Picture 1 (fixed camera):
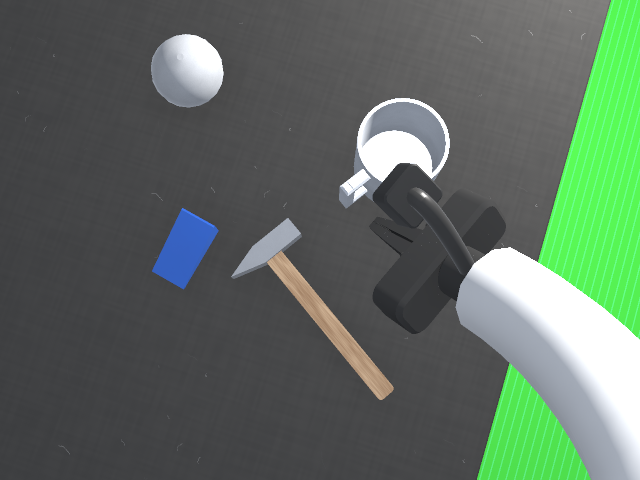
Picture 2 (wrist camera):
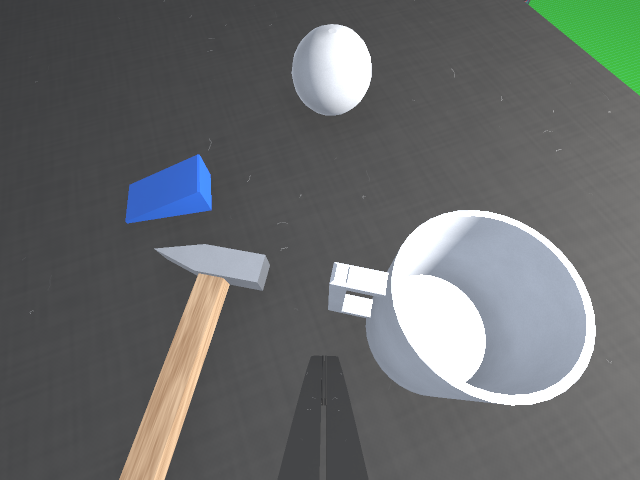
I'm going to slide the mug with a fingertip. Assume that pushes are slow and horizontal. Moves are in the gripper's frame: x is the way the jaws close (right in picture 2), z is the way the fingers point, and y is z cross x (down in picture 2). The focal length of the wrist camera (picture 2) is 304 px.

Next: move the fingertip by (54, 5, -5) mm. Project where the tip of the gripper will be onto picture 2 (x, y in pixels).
(441, 378)

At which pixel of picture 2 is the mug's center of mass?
(435, 316)

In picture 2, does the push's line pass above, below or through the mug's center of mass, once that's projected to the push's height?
Below it

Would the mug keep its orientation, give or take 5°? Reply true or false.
false

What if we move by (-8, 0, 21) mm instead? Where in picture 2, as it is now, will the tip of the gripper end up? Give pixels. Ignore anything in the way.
(310, 329)

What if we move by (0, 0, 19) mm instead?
(324, 331)

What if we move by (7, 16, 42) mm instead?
(335, 329)
